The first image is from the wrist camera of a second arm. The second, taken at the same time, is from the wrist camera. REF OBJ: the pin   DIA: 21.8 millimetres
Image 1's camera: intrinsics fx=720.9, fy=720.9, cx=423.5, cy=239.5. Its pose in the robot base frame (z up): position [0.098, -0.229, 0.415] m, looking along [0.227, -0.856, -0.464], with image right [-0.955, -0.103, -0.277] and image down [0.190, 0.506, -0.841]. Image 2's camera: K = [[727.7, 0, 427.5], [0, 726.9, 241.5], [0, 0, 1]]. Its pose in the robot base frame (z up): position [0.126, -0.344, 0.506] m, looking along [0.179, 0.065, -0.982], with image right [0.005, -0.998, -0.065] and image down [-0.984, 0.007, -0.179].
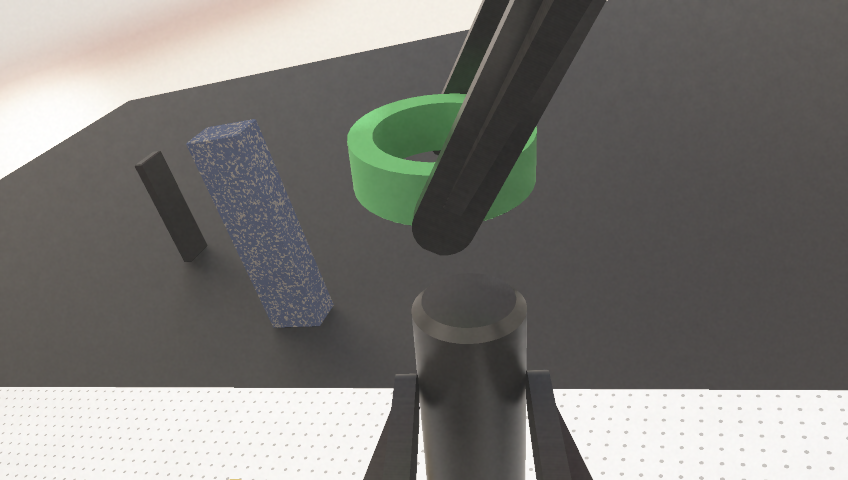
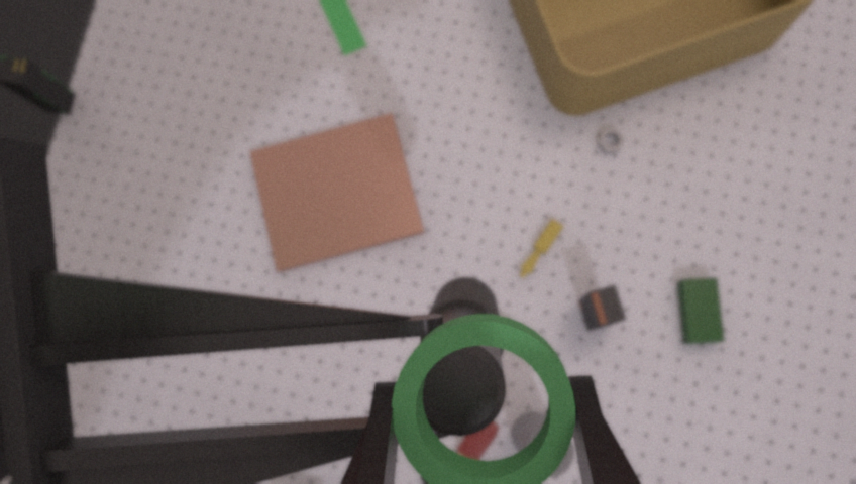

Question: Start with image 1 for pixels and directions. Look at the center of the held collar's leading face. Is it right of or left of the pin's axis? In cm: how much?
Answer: Left, 0.34 cm
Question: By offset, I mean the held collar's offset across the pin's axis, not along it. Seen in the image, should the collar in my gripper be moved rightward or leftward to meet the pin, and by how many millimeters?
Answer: Rightward, 3.4 mm
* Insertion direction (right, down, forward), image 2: [0.06, -0.04, 1.00]
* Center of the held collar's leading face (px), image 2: (484, 398)
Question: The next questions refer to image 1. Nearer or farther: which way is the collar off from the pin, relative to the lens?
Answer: Farther
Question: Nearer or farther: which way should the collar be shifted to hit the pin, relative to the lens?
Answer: Nearer
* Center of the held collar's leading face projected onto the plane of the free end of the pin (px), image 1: (450, 281)
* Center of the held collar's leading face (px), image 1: (444, 179)
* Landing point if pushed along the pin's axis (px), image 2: (483, 373)
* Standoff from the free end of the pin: 2.21 cm
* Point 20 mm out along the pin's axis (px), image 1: (464, 204)
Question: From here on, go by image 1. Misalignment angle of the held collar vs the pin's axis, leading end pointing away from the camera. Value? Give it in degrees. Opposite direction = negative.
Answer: 3
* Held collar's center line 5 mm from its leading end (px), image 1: (442, 154)
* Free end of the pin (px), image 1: (468, 299)
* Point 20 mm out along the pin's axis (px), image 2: (454, 415)
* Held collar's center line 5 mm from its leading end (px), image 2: (483, 405)
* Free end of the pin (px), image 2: (457, 390)
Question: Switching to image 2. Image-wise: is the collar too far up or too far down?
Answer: Too far up
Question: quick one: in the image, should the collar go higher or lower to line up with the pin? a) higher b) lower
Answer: b
